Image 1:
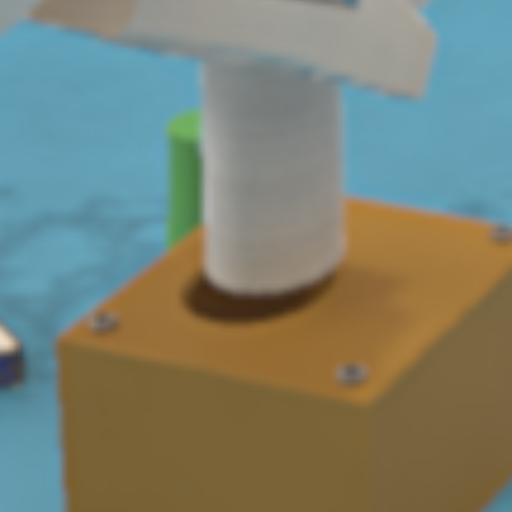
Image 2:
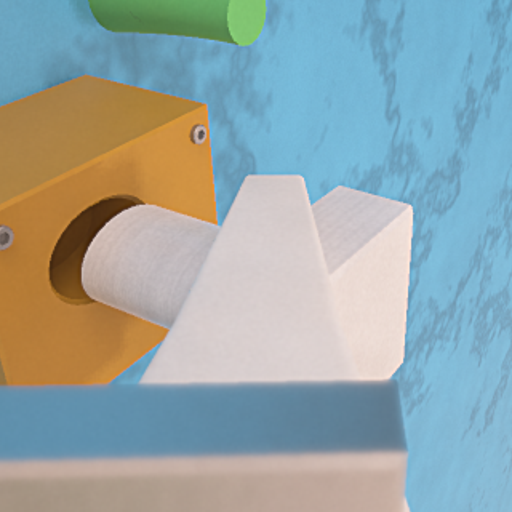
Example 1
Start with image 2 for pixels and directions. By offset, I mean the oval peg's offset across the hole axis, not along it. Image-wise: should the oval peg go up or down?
Down
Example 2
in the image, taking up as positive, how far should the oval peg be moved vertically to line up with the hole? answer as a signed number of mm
-1.1 mm
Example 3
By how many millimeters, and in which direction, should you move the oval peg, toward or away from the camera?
3.8 mm toward the camera
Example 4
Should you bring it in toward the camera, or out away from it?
In toward the camera
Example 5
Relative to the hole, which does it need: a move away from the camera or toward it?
toward
